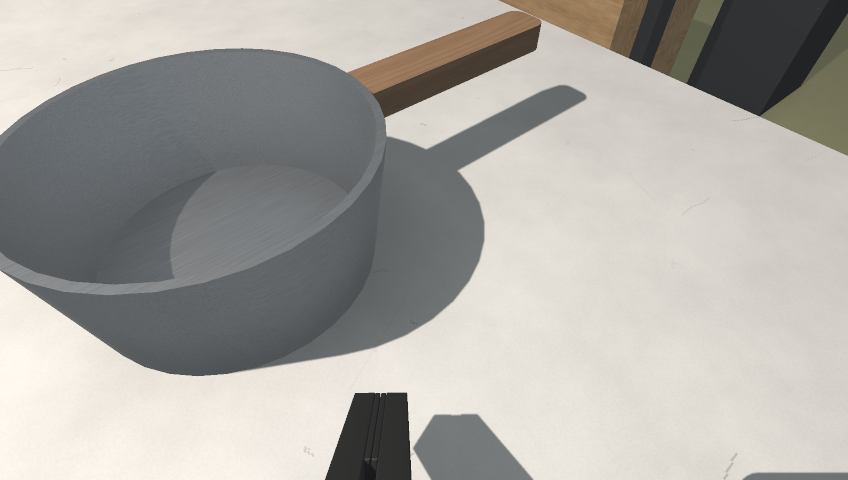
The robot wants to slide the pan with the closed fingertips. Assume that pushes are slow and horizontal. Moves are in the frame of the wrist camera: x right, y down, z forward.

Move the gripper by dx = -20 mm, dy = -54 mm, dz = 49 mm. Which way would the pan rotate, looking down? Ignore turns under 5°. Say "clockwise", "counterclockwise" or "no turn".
counterclockwise

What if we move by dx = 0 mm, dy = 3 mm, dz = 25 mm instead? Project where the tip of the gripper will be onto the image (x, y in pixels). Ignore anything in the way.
(387, 398)

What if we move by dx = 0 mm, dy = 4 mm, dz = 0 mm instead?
(382, 429)

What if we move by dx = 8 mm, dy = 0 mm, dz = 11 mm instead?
(408, 402)

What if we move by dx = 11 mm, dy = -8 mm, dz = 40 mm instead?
(421, 354)

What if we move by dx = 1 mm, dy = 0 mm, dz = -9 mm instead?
(381, 428)
